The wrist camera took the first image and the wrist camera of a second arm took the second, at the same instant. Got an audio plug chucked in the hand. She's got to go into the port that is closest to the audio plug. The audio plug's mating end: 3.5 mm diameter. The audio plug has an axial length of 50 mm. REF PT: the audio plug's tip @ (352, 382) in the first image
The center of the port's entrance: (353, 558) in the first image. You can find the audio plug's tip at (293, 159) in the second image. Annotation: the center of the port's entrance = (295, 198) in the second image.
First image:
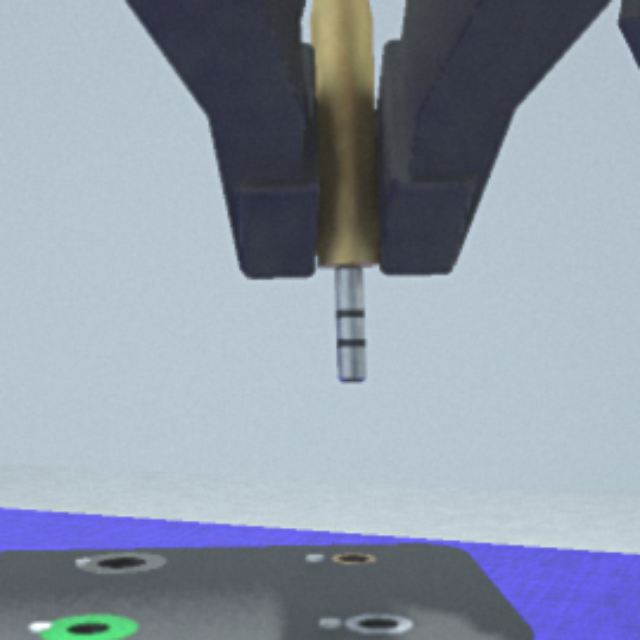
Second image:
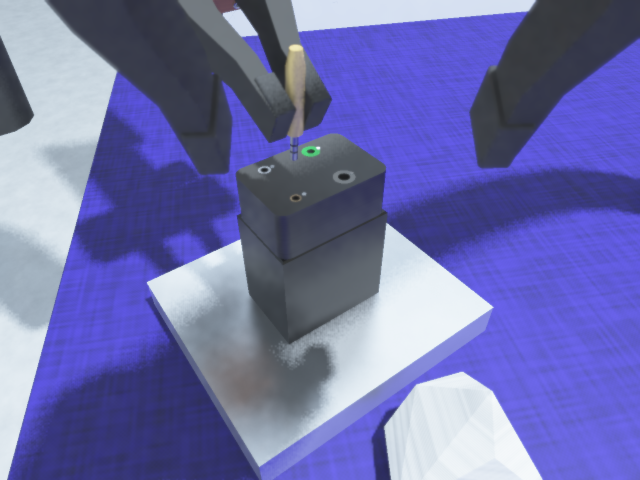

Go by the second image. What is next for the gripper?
Swing the audio plug's rear end 3 degrees left and 4 degrees to the far side, pivoting on its tip. Then guide it straight in.

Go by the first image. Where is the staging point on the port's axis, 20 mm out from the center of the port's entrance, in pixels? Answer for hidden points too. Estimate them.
(352, 396)

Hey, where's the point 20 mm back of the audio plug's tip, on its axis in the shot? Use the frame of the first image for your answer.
(347, 215)

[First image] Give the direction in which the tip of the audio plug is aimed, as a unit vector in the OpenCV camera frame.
[0.03, 1.00, 0.03]

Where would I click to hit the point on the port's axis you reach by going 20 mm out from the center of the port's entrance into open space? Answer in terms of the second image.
(294, 162)

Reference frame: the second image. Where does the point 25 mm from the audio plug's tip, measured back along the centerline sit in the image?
(294, 109)

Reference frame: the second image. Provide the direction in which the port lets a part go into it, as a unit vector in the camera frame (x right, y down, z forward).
[0.03, 0.74, 0.67]

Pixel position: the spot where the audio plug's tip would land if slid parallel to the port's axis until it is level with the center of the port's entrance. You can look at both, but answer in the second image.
(295, 198)

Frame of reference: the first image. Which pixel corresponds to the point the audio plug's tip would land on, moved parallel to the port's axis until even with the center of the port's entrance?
(354, 559)

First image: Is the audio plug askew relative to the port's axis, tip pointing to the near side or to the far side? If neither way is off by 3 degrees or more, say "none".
near side

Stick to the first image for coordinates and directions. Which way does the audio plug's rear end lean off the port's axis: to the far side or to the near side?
far side
